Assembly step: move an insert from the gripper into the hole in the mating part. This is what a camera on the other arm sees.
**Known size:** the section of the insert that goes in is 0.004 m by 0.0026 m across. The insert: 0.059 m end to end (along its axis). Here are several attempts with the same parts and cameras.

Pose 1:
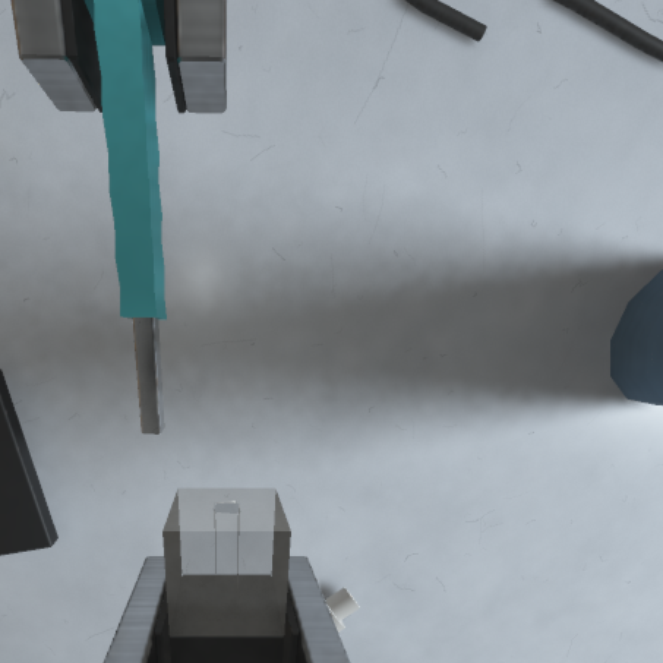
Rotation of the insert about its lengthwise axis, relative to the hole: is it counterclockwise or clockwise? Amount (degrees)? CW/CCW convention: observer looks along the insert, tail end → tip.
0 degrees

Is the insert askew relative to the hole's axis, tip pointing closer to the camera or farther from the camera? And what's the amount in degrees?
2 degrees farther

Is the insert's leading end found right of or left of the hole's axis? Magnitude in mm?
9 mm left

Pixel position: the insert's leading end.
[153, 431]

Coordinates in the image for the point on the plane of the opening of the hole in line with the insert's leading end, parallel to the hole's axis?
[157, 494]

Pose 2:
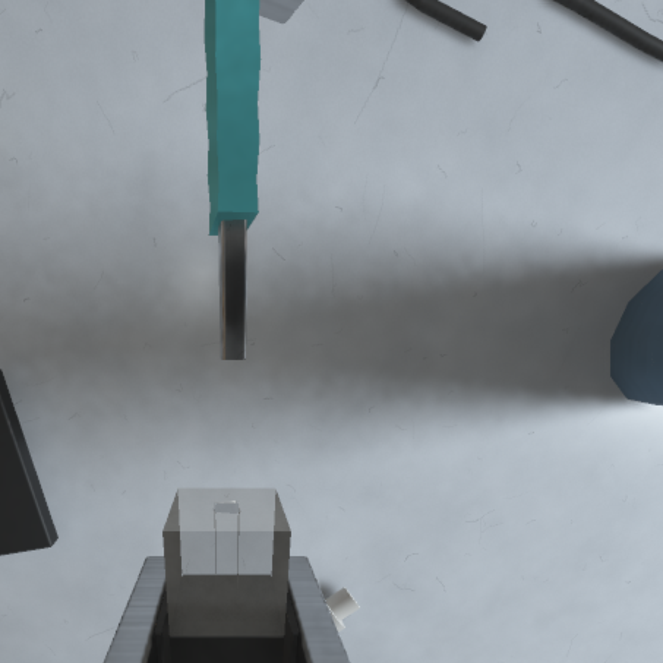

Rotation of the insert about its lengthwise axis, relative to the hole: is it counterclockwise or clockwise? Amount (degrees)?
8 degrees counterclockwise

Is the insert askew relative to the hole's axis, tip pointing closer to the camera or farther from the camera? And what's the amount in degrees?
1 degree closer

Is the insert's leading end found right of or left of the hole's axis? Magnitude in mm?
1 mm right

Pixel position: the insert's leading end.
[232, 360]

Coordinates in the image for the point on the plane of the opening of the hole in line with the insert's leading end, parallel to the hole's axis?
[231, 500]

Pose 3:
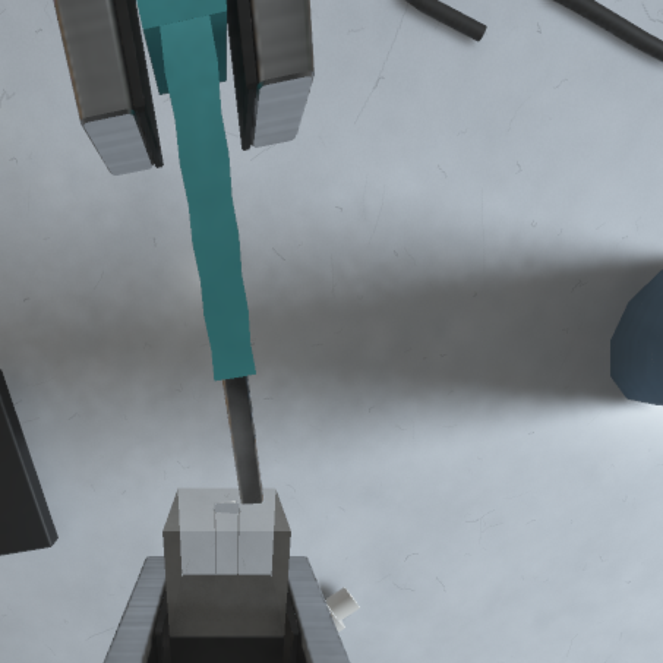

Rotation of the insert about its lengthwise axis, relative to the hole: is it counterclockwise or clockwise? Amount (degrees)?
0 degrees

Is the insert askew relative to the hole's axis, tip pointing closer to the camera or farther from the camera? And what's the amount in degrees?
2 degrees closer

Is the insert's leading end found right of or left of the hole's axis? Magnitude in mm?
3 mm right

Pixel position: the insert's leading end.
[252, 499]

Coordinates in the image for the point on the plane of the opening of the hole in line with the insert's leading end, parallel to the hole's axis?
[251, 523]

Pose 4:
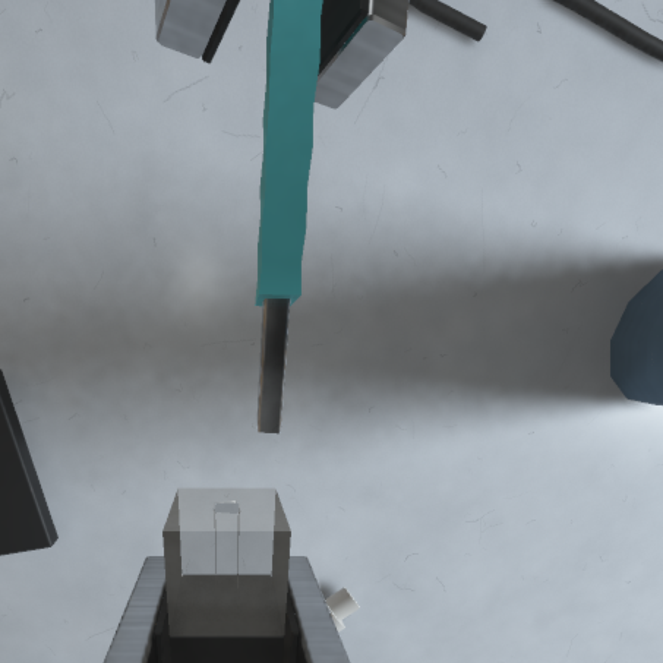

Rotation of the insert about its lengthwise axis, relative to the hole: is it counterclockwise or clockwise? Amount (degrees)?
1 degree clockwise

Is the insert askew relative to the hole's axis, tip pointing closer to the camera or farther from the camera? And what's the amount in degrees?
2 degrees closer

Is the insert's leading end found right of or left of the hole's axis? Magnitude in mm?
5 mm right

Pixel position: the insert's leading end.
[268, 430]

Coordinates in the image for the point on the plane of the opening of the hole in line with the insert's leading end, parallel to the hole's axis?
[265, 511]
